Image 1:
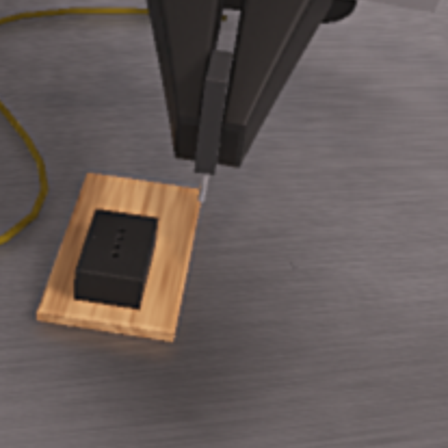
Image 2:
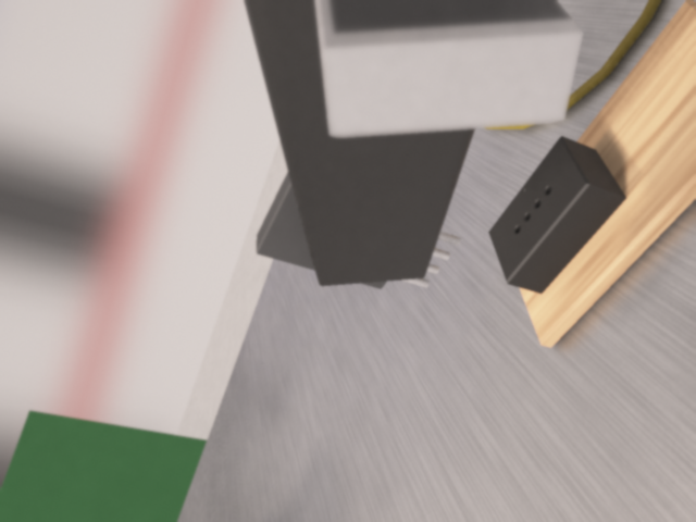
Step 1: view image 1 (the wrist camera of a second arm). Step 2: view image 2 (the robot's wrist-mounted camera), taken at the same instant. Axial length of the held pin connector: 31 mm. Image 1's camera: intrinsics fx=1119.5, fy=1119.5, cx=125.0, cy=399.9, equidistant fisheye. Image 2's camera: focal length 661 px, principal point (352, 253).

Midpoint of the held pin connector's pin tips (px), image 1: (203, 188)
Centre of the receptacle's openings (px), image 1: (118, 242)
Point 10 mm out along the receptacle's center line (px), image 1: (121, 207)
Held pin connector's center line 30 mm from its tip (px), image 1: (219, 67)
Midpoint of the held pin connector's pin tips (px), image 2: (442, 263)
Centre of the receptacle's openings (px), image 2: (532, 210)
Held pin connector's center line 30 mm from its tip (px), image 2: (276, 211)
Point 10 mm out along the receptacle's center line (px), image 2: (490, 195)
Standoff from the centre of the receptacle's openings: 21.8 mm
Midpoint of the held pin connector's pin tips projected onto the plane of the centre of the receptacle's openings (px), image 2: (546, 293)
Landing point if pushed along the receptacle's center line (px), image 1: (193, 265)
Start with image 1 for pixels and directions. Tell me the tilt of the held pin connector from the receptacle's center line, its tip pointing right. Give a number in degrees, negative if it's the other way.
0
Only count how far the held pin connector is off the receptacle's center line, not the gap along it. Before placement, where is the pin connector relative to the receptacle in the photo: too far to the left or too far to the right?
It's too far to the right.
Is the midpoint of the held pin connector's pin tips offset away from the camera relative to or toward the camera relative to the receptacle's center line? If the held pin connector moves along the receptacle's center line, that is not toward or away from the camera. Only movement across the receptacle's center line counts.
Toward
